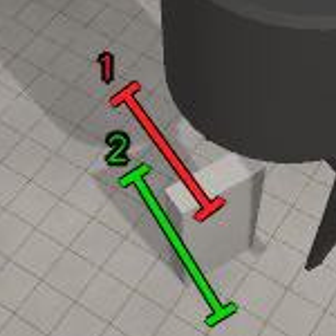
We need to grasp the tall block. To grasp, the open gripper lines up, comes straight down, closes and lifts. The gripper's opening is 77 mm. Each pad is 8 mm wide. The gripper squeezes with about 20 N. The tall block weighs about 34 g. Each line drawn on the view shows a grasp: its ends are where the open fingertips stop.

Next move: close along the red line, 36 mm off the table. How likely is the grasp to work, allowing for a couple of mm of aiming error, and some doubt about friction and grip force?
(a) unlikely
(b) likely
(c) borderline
a
